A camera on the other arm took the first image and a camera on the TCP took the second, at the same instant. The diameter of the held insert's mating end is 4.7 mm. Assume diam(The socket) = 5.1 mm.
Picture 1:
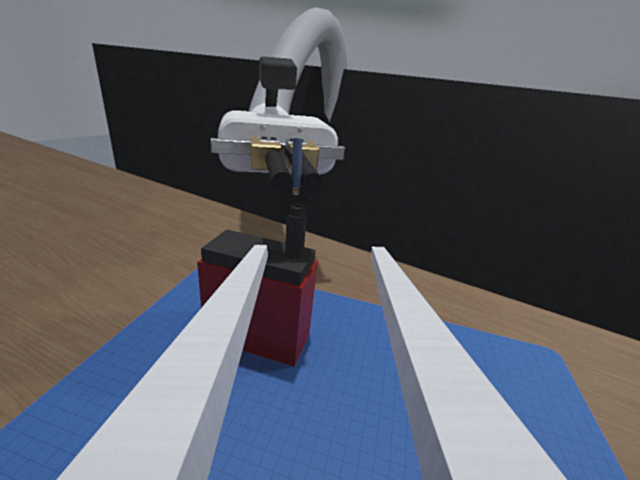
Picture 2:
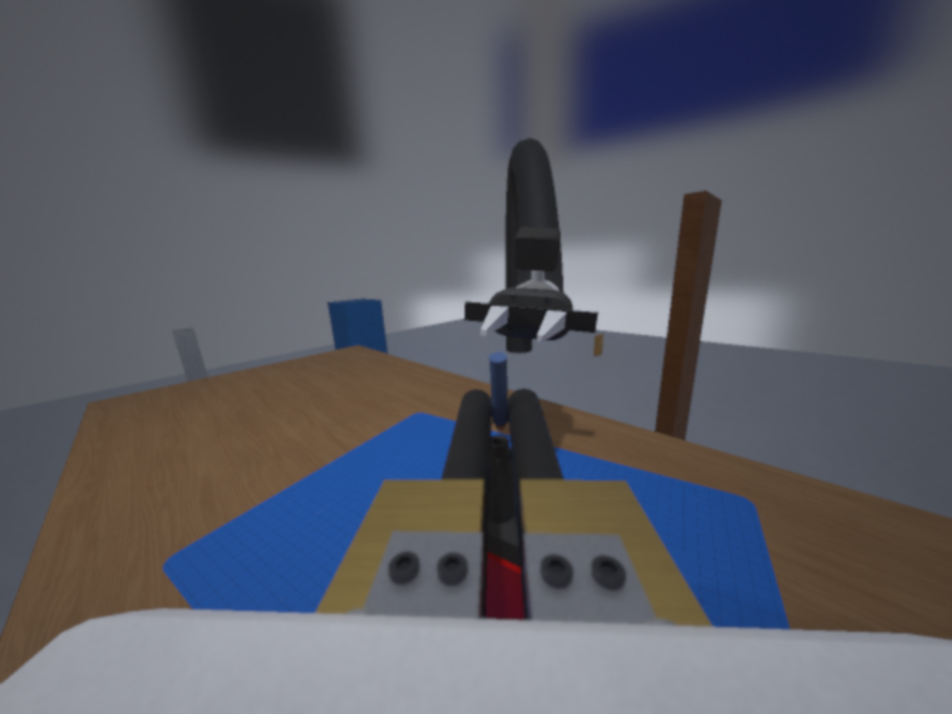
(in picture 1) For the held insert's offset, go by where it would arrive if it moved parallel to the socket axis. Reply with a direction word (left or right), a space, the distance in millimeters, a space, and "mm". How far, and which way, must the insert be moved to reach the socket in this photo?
right 1.9 mm
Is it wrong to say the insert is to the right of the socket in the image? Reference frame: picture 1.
Yes
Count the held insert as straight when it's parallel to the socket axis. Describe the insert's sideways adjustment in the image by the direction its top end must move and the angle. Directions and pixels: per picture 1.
Right, 2°
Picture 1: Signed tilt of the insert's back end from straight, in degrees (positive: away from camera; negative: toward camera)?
+17°
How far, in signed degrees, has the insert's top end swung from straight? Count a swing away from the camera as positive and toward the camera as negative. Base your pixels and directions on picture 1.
+17°
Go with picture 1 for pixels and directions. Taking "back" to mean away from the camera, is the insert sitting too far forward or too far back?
too far back
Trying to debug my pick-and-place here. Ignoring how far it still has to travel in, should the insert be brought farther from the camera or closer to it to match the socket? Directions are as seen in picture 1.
Closer
